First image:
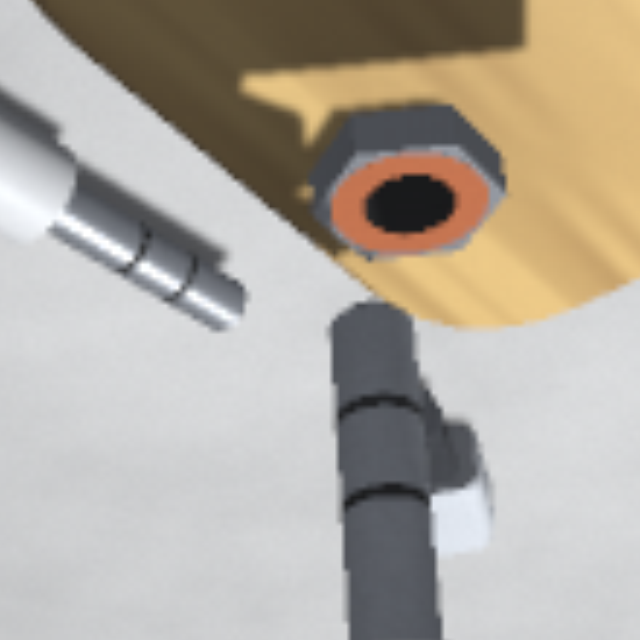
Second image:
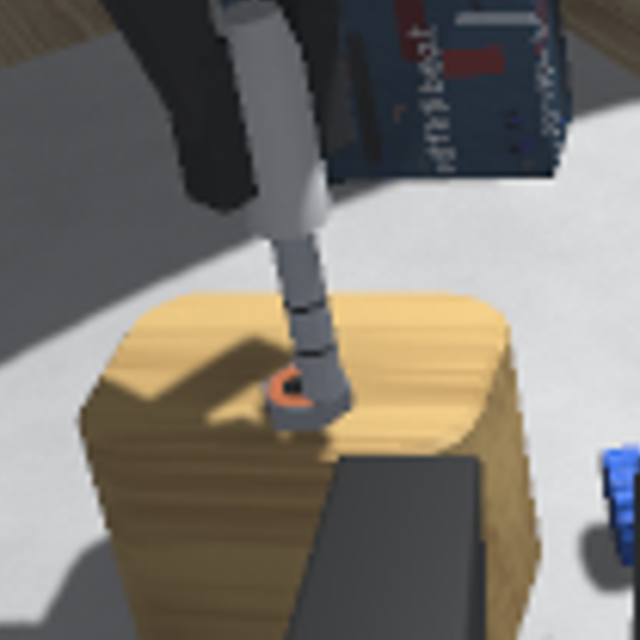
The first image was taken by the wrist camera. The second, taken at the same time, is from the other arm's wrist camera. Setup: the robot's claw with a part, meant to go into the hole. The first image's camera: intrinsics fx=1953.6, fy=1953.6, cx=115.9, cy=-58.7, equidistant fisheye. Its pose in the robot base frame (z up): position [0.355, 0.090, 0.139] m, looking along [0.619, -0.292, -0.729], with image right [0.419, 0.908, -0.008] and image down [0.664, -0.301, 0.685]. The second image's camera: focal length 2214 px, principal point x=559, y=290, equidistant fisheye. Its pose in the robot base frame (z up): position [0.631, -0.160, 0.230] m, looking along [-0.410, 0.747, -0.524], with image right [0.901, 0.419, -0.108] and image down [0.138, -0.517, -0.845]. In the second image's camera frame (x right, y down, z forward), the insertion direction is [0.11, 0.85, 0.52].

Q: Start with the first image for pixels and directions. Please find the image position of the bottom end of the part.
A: x=370, y=317

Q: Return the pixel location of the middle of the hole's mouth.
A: x=410, y=204

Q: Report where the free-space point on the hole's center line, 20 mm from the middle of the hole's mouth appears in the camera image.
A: x=436, y=435

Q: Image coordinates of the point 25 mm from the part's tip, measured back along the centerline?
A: x=393, y=612

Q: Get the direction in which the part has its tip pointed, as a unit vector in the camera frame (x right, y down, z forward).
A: [0.01, -0.69, 0.72]

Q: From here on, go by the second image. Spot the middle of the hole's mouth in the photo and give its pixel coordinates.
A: x=305, y=385

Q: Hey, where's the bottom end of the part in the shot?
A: x=325, y=396

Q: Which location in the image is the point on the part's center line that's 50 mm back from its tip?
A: x=263, y=90

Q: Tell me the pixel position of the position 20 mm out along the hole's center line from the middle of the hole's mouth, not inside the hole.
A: x=282, y=271

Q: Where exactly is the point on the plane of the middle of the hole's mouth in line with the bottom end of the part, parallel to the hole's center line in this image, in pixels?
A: x=329, y=415

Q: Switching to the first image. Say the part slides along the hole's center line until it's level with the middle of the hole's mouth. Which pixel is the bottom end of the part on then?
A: x=367, y=281

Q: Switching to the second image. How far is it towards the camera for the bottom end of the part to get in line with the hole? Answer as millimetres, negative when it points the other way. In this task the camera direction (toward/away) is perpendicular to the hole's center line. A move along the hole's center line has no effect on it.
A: -9.3

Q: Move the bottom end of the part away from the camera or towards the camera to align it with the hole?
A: Away

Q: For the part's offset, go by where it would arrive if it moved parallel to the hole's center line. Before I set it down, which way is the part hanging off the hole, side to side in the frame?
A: Right

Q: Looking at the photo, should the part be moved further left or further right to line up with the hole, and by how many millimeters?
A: Further left, 2.5 mm
